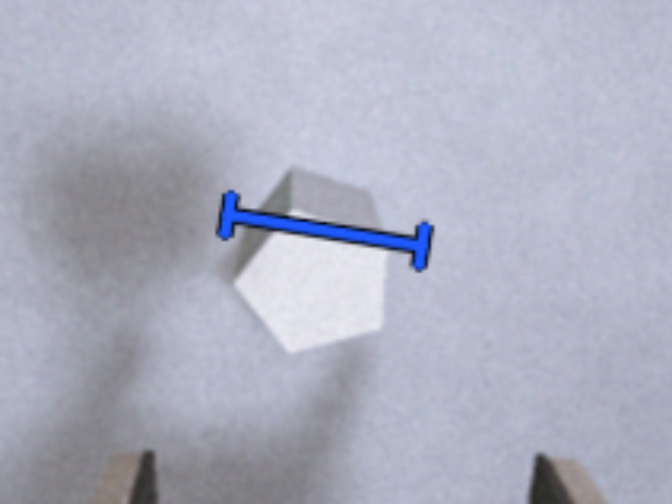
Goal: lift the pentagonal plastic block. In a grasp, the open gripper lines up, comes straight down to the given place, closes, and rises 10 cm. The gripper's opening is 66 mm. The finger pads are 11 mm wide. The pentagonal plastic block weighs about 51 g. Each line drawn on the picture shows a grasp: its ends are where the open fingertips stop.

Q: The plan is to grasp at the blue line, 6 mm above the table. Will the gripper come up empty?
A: No
